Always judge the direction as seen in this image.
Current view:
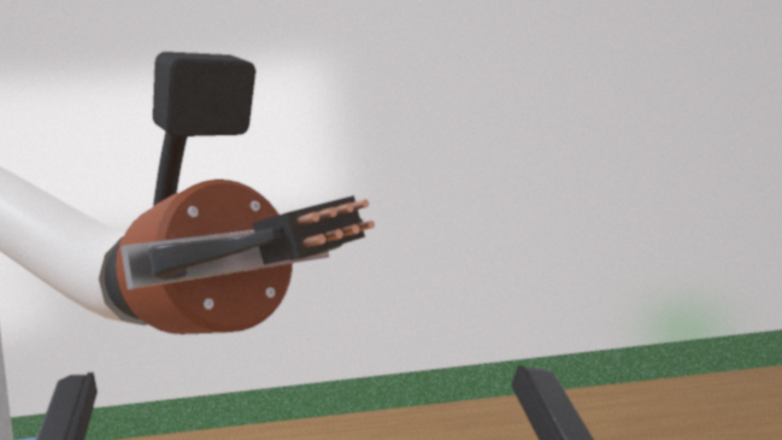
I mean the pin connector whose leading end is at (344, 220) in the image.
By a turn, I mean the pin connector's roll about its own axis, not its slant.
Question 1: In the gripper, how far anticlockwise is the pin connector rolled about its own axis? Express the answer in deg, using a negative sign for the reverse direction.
7
